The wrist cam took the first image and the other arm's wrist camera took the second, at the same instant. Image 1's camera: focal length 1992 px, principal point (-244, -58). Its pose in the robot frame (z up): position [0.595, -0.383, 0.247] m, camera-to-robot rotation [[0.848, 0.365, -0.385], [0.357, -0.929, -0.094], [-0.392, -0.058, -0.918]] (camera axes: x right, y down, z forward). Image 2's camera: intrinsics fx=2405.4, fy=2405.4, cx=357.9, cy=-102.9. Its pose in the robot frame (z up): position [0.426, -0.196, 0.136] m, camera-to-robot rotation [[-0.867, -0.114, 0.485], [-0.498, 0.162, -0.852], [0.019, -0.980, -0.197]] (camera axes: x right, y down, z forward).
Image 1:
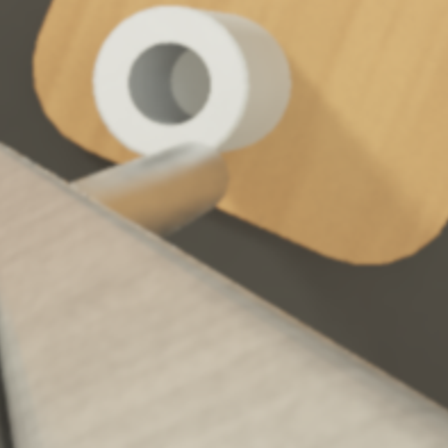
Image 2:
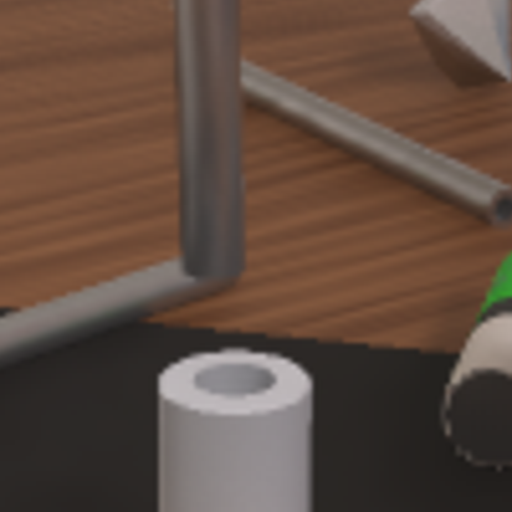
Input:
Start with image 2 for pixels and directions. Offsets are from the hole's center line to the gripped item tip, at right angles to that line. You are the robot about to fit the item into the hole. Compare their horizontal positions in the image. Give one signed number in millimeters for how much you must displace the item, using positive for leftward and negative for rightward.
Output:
-2.4 mm

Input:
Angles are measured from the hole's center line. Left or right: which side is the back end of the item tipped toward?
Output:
Left

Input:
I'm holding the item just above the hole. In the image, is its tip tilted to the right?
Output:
Yes

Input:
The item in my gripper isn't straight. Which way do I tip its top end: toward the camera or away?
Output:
Toward the camera.

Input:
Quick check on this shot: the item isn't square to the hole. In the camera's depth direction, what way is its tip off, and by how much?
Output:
Toward the camera, 1.7°

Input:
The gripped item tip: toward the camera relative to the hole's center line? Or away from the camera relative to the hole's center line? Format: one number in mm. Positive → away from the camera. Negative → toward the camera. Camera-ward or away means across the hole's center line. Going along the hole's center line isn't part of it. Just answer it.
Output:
9.9

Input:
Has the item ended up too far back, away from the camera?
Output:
Yes

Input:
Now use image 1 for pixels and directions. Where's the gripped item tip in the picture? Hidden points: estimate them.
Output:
(192, 177)

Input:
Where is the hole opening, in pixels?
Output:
(169, 83)

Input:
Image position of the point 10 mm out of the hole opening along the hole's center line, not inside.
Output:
(149, 84)

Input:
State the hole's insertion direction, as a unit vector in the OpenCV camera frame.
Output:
[0.39, 0.06, 0.92]

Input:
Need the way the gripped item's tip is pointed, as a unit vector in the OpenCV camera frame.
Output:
[0.35, 0.04, 0.93]

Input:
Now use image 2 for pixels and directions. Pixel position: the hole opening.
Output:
(234, 379)

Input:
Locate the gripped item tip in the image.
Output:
(213, 268)

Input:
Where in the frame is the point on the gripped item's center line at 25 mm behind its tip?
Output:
(207, 48)

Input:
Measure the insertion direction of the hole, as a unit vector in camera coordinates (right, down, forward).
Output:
[-0.02, 0.98, 0.20]

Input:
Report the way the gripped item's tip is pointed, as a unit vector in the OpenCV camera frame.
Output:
[0.02, 0.99, 0.17]

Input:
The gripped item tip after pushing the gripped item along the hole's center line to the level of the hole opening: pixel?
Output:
(213, 344)

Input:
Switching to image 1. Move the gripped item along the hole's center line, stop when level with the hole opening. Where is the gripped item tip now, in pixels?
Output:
(208, 172)

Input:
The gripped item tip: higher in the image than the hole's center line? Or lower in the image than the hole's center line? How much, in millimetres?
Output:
lower, 9.3 mm

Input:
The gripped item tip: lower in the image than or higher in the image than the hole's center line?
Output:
lower
